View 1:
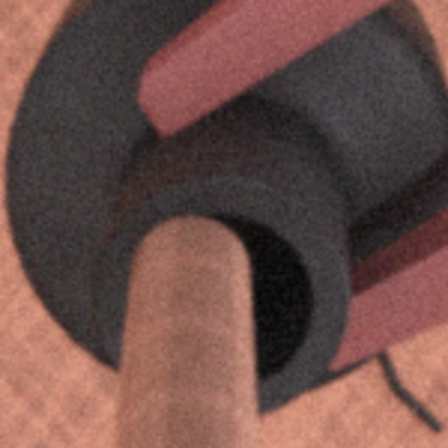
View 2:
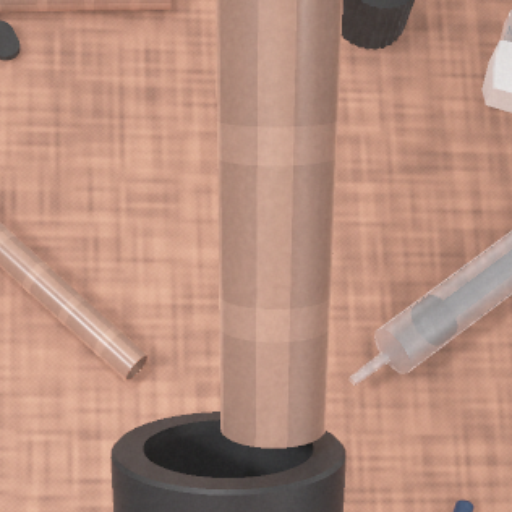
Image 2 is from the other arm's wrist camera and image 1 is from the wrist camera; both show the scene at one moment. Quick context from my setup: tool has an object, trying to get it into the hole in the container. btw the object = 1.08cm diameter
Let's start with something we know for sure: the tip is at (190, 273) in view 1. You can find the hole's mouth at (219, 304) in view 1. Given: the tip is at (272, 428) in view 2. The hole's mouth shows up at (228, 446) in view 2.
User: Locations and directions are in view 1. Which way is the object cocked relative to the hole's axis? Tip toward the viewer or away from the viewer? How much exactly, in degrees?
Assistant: away, 1°
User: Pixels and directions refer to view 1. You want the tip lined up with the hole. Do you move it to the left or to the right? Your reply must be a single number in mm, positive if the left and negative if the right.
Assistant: -3
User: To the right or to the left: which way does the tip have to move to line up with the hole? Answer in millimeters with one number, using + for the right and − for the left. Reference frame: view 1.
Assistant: 3
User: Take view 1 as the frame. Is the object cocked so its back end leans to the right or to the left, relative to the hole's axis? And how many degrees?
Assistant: right, 2°
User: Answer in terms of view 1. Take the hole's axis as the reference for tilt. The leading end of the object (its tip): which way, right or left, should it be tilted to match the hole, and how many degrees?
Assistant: Right, 2°
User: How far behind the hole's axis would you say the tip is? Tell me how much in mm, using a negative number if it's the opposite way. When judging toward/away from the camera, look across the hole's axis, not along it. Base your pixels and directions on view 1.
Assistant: -3
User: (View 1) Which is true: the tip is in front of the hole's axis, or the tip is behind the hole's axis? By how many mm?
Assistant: in front, 3 mm
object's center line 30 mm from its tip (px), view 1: (186, 395)
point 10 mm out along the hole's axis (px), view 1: (215, 343)
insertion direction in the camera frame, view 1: [0.10, -0.47, 0.88]
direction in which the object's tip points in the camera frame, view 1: [0.06, -0.45, 0.89]
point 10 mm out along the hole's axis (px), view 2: (228, 351)
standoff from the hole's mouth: 2 mm
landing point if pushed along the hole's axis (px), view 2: (272, 446)
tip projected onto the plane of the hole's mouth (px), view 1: (191, 266)
